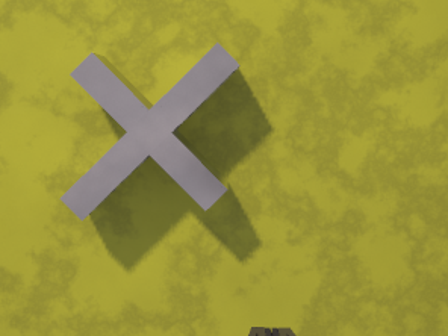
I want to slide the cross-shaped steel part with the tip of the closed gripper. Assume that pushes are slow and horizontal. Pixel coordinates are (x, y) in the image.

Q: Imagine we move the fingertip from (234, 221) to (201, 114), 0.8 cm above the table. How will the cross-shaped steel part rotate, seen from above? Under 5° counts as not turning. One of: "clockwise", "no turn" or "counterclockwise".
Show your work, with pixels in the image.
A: In the image, it goes mostly up.
The center of mass is at (153, 130).
The push's line passes right of the center of mass.
Pushing up, right of the center of mass, turns it counterclockwise.
Answer: counterclockwise
